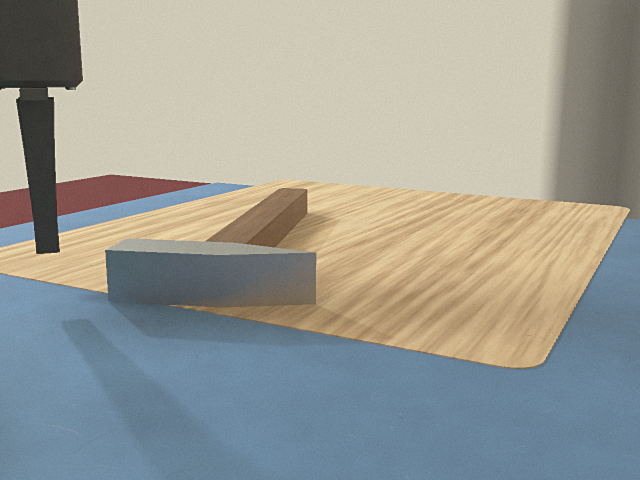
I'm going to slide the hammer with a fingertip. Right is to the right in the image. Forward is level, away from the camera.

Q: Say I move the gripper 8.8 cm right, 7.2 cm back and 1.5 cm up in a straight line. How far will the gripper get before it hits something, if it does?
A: All the way
